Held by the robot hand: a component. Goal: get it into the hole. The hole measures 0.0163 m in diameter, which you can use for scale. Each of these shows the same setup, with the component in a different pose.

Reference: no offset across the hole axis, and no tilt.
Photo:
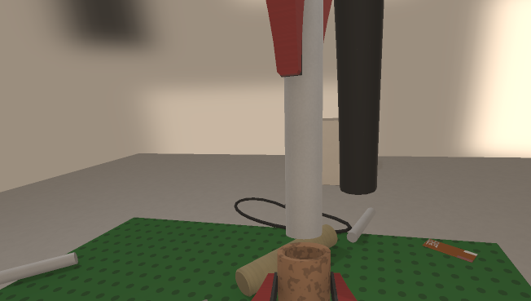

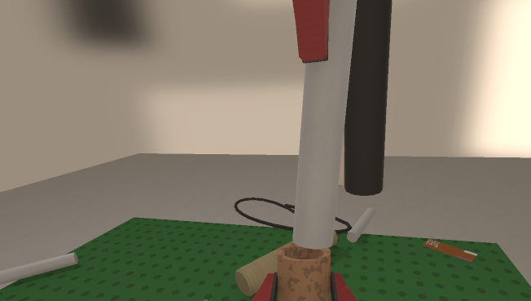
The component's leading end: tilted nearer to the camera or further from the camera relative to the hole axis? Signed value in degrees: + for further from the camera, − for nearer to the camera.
2
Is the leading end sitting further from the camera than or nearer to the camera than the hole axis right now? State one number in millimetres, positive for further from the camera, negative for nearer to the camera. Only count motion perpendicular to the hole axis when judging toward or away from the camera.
-12

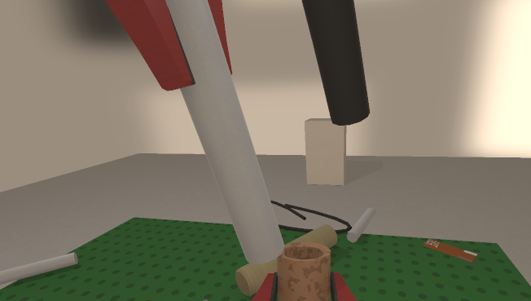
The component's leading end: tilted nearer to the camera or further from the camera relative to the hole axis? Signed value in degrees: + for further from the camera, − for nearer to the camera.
14
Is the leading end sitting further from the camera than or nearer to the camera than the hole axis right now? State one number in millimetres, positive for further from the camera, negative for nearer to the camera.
-11
